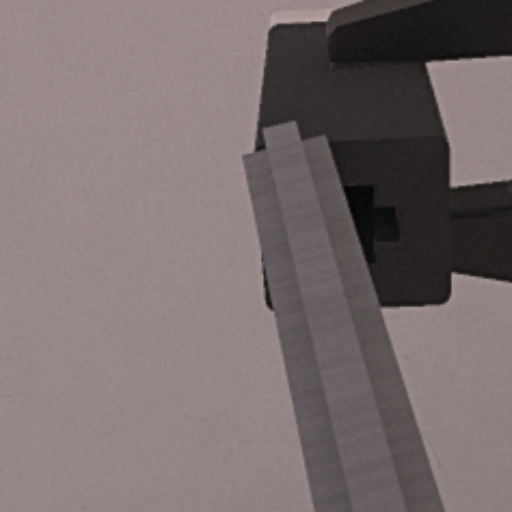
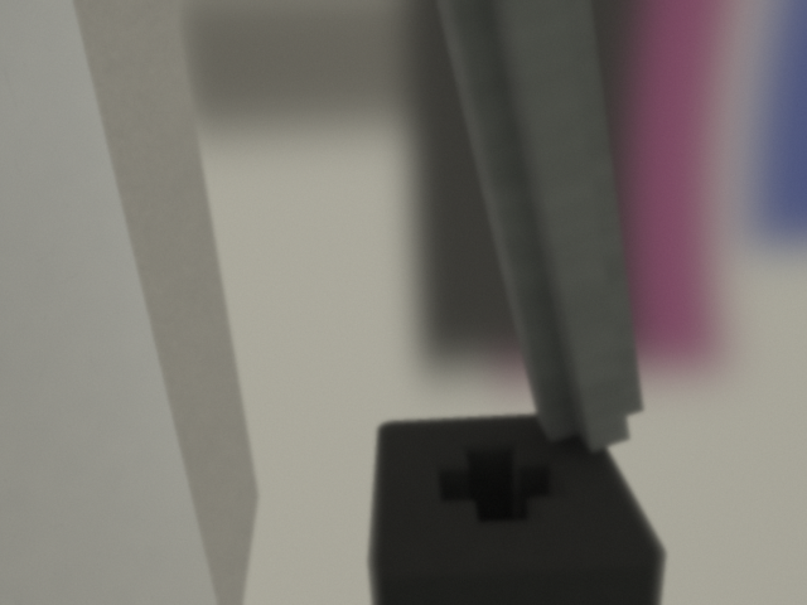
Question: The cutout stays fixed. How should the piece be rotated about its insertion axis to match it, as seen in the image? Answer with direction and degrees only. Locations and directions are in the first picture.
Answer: clockwise 8 degrees
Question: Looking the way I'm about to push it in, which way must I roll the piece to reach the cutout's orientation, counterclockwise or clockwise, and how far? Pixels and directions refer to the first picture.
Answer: Clockwise, 8°.
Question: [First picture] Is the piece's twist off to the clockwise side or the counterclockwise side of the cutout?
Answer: counterclockwise
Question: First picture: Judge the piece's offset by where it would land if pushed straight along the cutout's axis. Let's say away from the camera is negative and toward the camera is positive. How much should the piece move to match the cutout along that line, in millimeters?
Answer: -9.6 mm
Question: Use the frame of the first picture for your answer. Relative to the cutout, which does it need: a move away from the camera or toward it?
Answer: away
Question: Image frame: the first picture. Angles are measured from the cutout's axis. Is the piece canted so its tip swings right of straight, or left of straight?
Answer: Left
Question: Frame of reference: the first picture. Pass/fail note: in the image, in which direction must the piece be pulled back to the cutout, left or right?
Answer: Right
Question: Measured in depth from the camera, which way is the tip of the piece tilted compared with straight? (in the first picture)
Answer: Toward the camera
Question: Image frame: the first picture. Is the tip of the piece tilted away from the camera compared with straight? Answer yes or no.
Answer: no
